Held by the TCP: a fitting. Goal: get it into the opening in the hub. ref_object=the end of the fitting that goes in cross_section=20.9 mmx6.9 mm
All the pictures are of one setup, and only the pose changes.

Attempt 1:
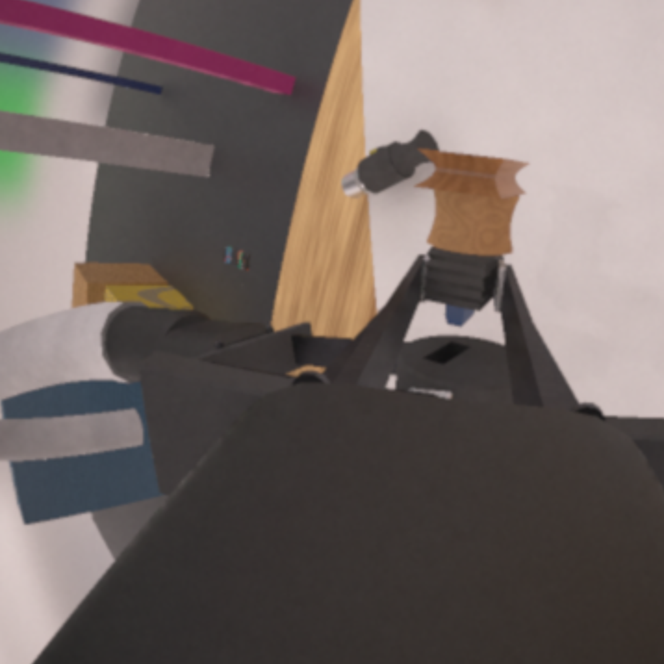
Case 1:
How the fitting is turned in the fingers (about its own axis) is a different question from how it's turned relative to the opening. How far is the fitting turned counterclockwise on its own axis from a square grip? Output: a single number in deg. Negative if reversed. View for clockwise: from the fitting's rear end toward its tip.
-15
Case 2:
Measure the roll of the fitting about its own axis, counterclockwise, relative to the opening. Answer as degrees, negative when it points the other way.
10
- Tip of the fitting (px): (460, 319)
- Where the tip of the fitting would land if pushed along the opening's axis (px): (457, 347)
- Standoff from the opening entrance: 11 mm

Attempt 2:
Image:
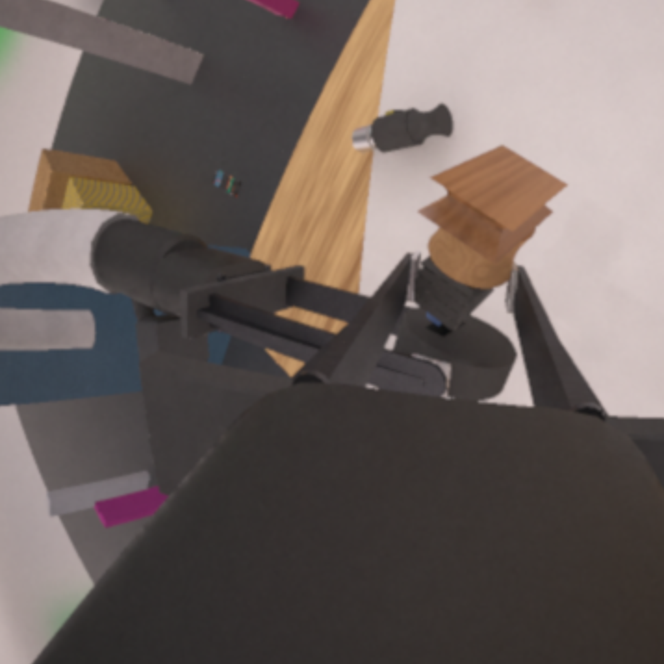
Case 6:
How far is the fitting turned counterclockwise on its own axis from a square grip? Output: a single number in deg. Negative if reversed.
-26
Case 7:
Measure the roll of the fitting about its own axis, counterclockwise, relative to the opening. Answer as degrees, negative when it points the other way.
0
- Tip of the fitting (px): (444, 311)
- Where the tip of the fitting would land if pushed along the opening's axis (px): (437, 331)
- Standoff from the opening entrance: 9 mm

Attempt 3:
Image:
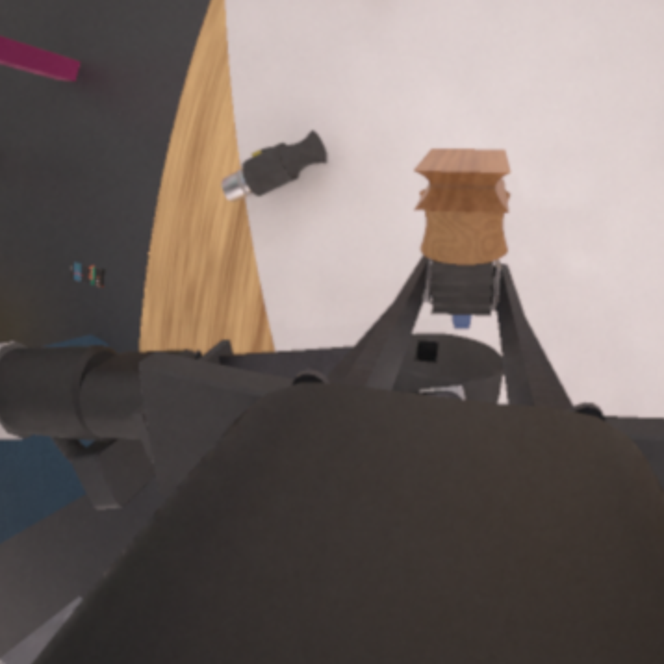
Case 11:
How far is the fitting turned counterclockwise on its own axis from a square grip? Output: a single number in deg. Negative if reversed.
0
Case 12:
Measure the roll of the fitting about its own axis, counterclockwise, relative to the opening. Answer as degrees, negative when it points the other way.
-2
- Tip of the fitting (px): (462, 318)
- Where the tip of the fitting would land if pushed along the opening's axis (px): (457, 362)
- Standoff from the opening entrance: 18 mm

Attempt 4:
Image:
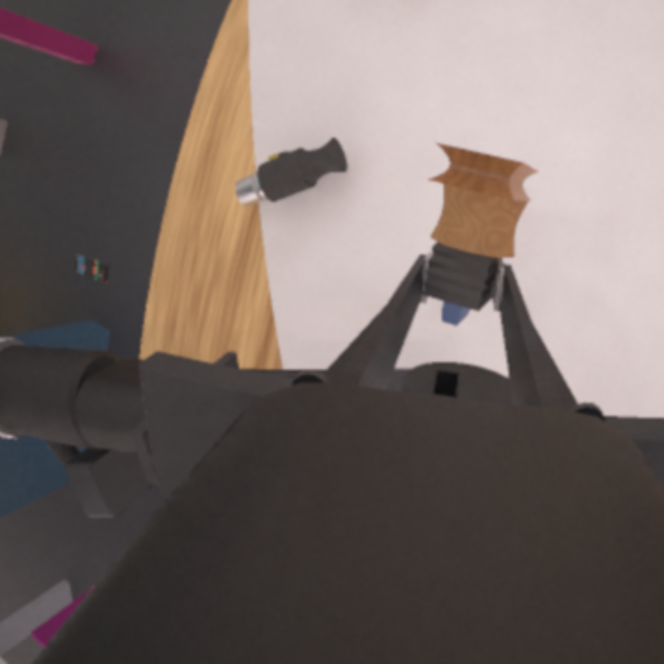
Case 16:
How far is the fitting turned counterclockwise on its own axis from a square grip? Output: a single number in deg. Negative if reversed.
-13
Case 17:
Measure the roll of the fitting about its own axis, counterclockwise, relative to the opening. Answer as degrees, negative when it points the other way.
-13
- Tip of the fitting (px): (455, 318)
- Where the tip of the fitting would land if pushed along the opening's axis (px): (444, 380)
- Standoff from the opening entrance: 25 mm

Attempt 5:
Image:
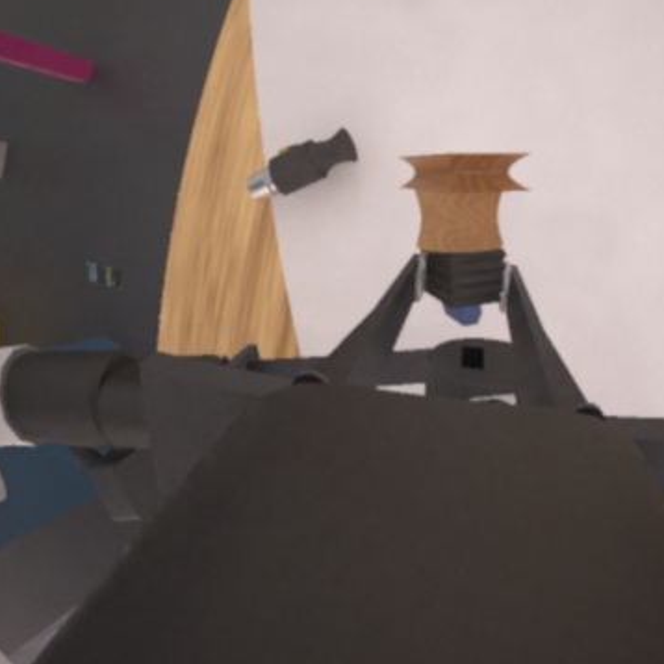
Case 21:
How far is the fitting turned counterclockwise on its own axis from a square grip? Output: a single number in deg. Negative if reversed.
26
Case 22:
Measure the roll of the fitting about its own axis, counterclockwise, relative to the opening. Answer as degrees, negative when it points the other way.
26
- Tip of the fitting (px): (460, 319)
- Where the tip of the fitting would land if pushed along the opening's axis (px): (456, 356)
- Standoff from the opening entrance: 15 mm

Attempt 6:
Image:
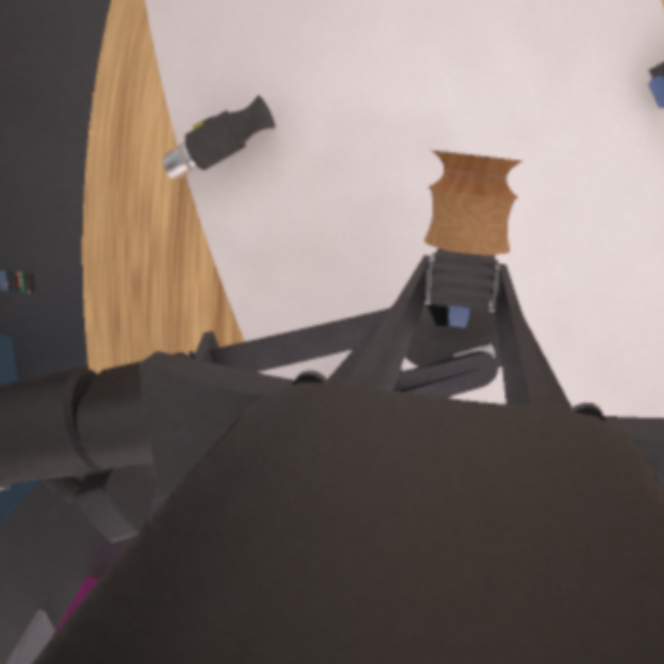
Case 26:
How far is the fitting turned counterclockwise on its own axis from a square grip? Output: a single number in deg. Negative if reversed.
0
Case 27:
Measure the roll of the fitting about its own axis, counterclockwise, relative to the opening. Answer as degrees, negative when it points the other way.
-17
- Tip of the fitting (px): (458, 319)
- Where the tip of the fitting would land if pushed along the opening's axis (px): (457, 339)
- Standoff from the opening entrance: 8 mm

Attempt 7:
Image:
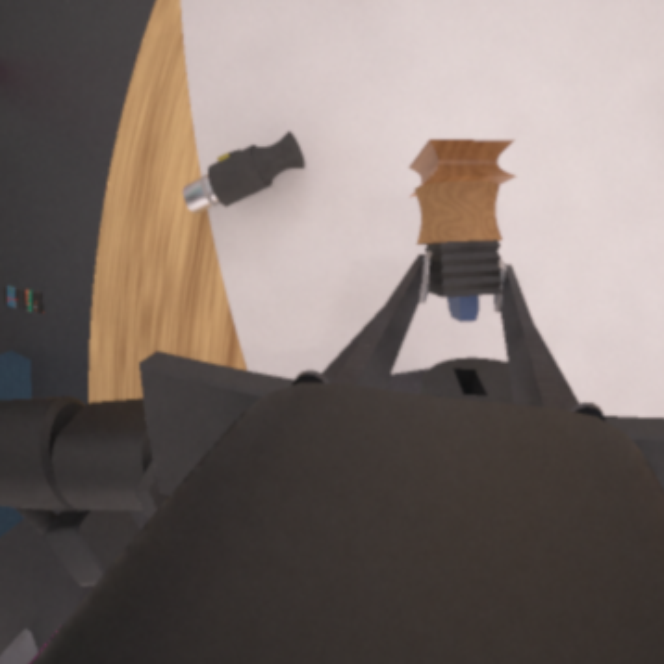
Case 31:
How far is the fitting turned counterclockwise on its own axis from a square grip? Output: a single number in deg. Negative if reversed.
14
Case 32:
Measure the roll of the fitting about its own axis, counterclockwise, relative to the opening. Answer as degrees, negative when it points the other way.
3
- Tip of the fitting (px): (463, 319)
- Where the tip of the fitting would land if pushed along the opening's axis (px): (457, 372)
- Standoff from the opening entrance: 21 mm

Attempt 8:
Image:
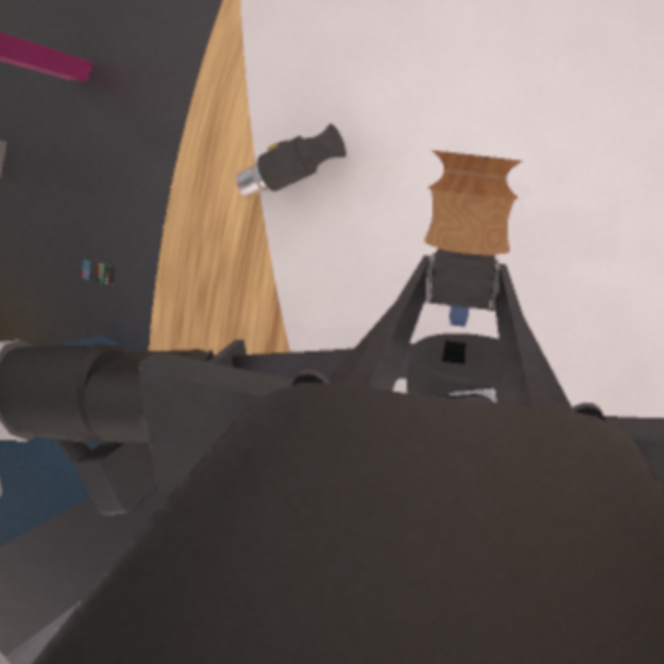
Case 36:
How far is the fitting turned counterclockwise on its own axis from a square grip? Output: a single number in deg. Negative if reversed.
0
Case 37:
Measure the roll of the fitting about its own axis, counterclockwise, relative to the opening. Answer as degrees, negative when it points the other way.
0
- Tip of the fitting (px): (458, 319)
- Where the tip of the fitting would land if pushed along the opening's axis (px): (454, 351)
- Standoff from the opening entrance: 13 mm
